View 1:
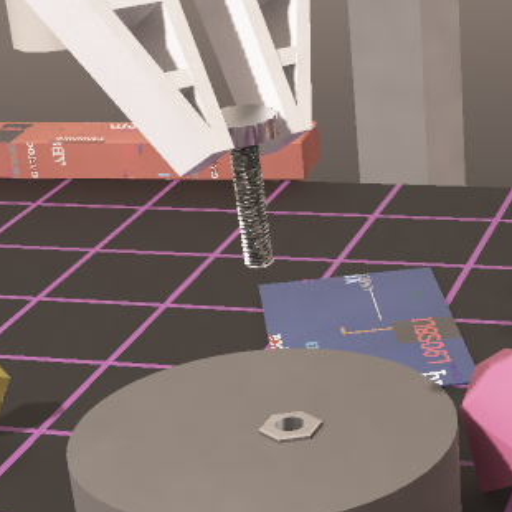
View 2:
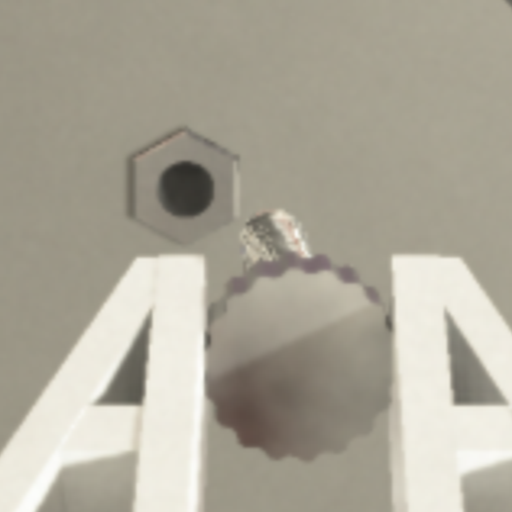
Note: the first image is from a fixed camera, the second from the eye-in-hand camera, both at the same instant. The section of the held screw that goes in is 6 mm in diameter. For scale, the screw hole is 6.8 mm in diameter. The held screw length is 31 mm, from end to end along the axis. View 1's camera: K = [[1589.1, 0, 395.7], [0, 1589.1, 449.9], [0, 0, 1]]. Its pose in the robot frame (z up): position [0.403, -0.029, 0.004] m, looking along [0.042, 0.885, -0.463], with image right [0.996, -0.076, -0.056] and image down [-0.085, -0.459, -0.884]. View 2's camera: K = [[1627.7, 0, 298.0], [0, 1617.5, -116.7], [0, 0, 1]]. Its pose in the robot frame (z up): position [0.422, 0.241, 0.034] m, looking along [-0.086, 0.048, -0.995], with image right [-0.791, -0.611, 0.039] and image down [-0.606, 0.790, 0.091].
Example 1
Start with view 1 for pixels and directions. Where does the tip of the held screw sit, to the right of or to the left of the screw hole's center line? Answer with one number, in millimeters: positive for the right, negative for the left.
-3.1

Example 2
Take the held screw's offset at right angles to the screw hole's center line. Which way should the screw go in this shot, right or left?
It should go right.

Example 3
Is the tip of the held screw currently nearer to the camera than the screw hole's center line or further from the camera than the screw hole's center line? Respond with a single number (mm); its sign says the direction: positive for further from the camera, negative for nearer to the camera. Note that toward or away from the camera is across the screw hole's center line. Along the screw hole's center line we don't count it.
-11.3

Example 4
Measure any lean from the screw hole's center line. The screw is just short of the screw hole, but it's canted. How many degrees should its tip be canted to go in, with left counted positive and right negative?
+2°

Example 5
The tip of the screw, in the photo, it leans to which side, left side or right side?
right

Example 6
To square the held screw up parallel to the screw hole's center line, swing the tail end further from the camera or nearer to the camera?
further

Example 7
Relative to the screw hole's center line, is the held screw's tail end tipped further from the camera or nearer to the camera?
nearer
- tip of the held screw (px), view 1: x=259, y=263
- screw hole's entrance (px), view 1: x=290, y=424
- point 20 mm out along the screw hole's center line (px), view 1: x=282, y=341
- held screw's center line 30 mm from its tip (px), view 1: x=240, y=119
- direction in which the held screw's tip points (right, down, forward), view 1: [0.08, 0.86, 0.50]
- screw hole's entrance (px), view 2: x=185, y=189
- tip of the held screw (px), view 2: x=272, y=239
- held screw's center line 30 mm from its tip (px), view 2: x=300, y=361
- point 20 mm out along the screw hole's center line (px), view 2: x=179, y=242
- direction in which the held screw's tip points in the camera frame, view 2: [-0.08, -0.08, 0.99]
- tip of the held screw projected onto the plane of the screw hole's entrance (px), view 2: x=264, y=127
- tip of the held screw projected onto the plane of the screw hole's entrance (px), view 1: x=278, y=448

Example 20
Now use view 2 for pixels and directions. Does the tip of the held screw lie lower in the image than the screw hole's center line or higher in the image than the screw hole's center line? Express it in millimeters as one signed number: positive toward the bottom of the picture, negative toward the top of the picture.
-7.3

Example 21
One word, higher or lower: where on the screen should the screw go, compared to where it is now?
lower
